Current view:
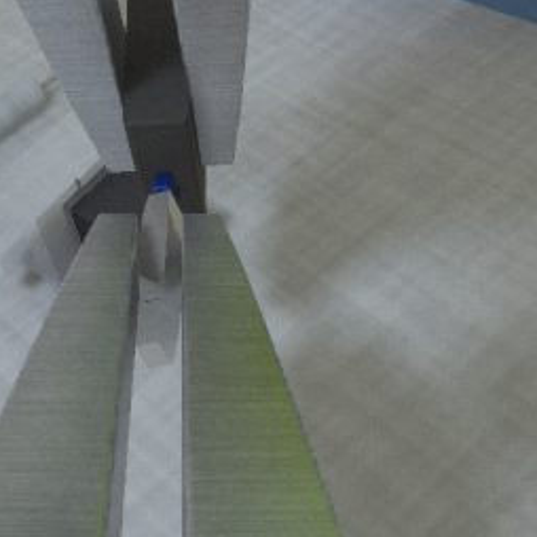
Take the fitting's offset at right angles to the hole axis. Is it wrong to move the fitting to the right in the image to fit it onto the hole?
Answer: No

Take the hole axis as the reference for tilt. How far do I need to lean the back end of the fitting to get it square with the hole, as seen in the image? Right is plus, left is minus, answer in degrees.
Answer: 2.6°

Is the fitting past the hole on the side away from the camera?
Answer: No

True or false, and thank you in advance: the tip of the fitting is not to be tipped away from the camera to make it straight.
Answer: True
